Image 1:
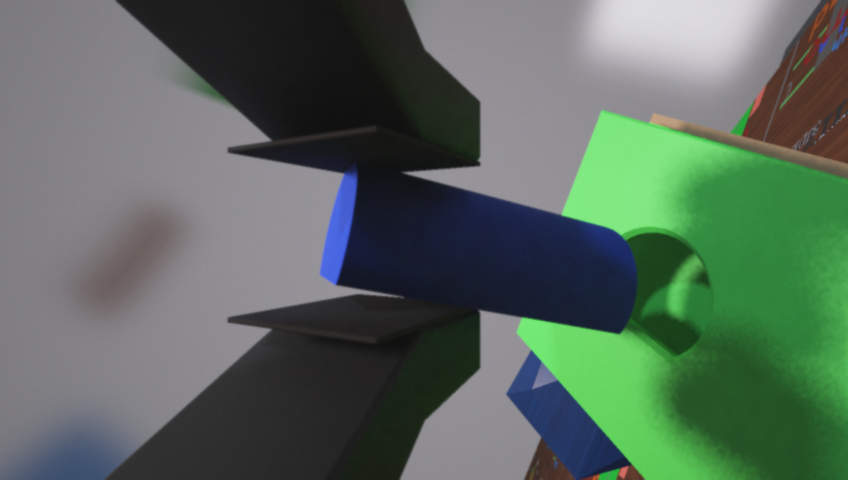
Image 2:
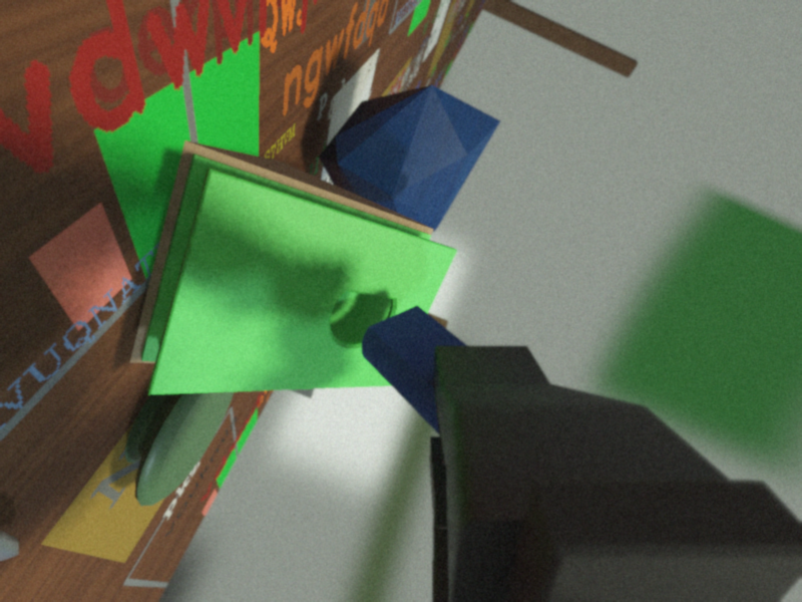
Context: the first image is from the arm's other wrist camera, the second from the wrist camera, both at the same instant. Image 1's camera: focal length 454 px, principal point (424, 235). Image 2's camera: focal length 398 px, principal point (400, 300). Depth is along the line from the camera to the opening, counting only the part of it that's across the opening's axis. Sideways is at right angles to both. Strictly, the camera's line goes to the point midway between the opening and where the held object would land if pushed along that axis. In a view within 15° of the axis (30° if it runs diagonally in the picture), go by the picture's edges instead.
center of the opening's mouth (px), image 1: (645, 294)
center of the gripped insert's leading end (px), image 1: (587, 288)
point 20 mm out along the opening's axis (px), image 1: (561, 292)
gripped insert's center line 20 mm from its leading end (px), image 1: (489, 267)
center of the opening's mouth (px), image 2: (364, 315)
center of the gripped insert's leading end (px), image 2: (391, 331)
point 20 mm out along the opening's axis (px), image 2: (399, 348)
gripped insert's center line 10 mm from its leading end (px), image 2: (413, 351)
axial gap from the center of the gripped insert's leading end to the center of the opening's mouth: 11.2 mm
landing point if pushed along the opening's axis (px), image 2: (372, 314)
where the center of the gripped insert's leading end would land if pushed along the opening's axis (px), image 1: (631, 289)
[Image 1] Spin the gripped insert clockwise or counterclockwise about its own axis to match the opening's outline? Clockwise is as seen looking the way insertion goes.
clockwise
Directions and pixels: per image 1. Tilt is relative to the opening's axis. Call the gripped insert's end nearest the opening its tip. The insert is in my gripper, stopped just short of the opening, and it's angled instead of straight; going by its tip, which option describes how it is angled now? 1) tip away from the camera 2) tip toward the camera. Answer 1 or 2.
2
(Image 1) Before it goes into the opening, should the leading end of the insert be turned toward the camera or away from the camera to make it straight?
away
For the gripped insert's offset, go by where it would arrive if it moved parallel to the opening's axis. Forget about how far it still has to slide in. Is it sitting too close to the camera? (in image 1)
No
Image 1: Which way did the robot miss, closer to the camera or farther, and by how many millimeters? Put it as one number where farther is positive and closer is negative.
+2.9 mm
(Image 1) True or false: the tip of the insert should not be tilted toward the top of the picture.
False
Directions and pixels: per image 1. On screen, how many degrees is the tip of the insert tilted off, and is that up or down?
8°, down
